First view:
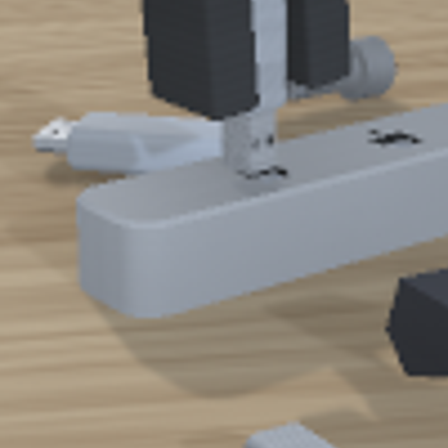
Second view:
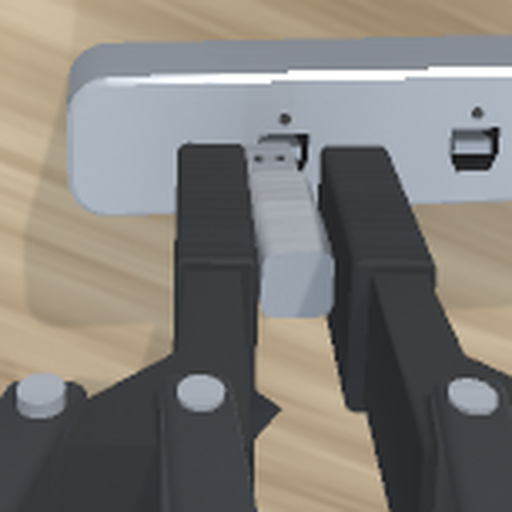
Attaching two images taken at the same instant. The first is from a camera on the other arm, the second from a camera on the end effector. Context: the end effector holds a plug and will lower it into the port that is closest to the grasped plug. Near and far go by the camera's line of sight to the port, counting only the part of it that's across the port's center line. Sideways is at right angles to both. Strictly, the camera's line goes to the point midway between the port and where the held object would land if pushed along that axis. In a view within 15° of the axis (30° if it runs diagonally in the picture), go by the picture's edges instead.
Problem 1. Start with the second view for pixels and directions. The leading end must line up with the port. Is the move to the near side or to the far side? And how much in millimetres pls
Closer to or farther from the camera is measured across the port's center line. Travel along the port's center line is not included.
1.3 mm to the far side

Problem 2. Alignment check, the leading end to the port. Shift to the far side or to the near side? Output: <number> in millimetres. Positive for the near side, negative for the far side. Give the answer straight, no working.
-1.3

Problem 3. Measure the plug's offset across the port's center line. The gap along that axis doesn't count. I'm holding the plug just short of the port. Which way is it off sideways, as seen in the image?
Left.

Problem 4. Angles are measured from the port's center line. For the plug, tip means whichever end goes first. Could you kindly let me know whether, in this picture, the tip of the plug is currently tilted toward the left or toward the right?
The tip is tilted toward the right.

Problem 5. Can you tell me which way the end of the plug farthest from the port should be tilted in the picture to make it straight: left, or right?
Right
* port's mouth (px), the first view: (265, 173)
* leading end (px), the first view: (250, 166)
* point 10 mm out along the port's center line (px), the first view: (265, 121)
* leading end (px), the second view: (264, 162)
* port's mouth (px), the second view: (283, 156)
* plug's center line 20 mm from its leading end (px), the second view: (281, 227)
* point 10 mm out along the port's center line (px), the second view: (295, 183)
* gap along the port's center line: 2.1 mm
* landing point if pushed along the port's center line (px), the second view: (261, 156)
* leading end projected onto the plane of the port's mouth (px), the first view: (250, 176)

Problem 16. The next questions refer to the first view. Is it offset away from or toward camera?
Toward

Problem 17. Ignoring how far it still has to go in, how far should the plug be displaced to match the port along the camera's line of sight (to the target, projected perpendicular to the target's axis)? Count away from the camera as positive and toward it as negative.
+2.3 mm
